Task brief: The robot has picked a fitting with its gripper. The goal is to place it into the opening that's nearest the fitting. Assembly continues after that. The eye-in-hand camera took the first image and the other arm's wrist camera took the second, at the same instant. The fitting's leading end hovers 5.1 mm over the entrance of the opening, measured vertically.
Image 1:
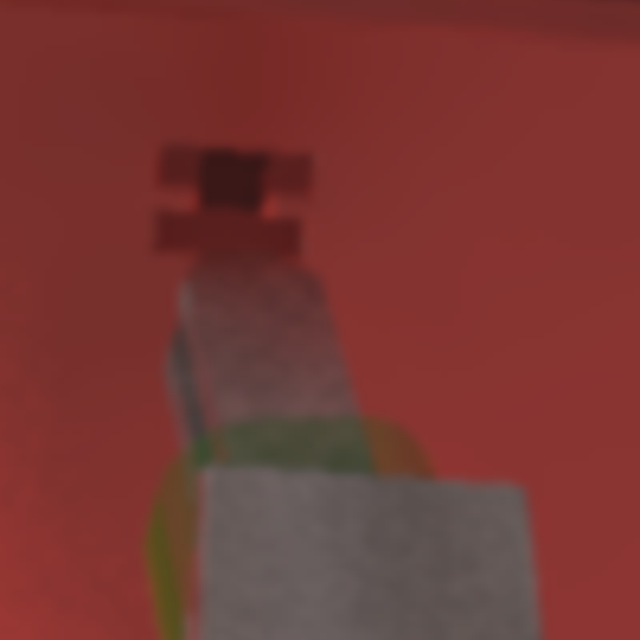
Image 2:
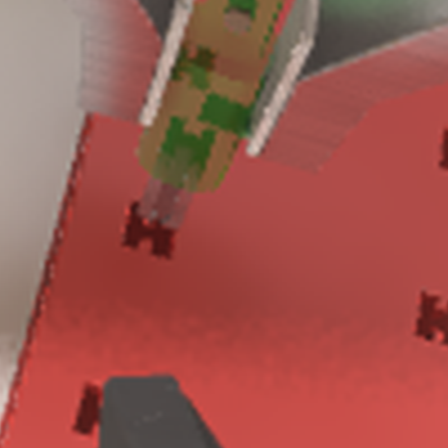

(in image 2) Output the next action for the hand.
Tilt the fitting's tail end 11.5 degrees down in the image, pivoting on its leading end. Turn it 6.4 degrees counterclockwise, as seen from its tail end. Then push it straight in.
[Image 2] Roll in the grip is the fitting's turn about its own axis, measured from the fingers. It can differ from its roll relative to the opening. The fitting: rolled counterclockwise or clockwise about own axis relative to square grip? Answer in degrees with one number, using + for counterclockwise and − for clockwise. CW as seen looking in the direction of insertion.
-5.8
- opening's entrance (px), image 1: (232, 206)
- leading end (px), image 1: (229, 276)
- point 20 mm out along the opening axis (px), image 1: (220, 505)
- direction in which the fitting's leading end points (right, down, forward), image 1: [-0.20, -0.70, 0.69]
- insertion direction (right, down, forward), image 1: [0.00, -0.73, 0.68]
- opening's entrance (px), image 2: (151, 229)
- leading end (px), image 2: (158, 215)
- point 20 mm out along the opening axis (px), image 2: (183, 174)
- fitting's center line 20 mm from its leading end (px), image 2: (191, 134)
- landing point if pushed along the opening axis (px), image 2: (151, 229)
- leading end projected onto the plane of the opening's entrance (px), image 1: (232, 205)
